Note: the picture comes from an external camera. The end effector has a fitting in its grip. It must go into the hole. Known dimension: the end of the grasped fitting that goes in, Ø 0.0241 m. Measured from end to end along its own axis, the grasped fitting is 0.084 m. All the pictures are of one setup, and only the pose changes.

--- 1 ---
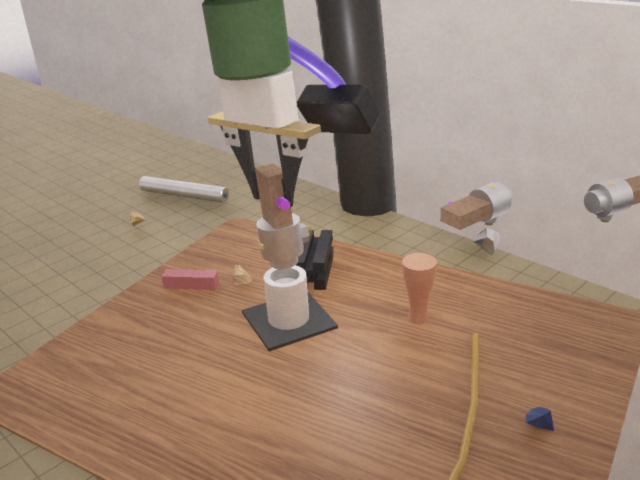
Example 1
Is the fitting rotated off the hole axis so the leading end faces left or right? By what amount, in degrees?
3 degrees right
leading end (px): (284, 263)
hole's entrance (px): (284, 275)
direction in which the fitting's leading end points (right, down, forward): [0.11, 0.89, 0.43]

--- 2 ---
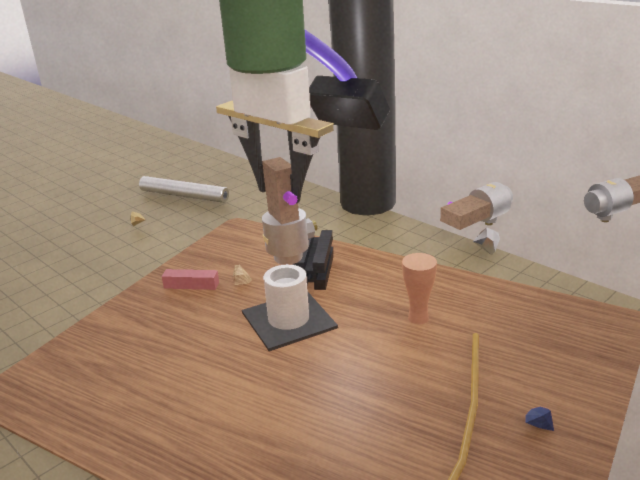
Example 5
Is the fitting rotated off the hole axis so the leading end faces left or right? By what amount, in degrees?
1 degree right
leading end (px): (288, 258)
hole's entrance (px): (284, 275)
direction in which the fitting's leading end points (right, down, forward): [0.08, 0.89, 0.45]
